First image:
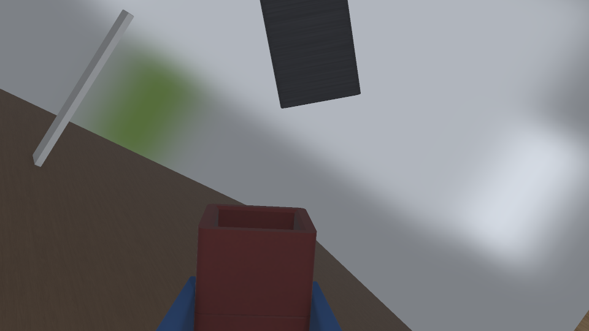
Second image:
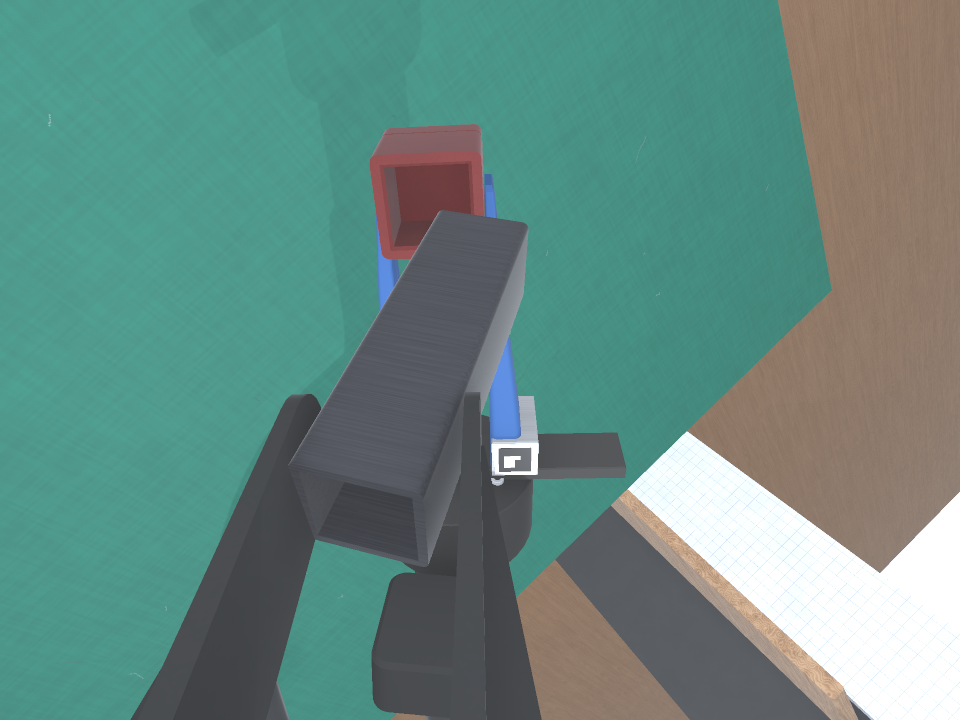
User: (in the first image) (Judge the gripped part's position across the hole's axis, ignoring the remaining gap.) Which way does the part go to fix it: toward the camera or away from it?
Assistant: Toward the camera, 1.5 mm.
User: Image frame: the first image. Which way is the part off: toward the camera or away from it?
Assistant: Away from the camera, 1.5 mm.
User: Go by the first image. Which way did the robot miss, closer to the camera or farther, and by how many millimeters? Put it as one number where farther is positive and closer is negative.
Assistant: +1.5 mm
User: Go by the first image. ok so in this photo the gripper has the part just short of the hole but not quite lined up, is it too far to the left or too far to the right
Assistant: too far to the right
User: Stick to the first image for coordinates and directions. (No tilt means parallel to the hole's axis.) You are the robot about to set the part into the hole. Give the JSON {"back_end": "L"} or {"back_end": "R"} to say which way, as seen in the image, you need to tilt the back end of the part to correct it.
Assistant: {"back_end": "R"}
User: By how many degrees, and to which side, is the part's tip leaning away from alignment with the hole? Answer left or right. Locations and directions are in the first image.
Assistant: 14 degrees, right
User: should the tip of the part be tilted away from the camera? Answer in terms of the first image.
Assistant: no
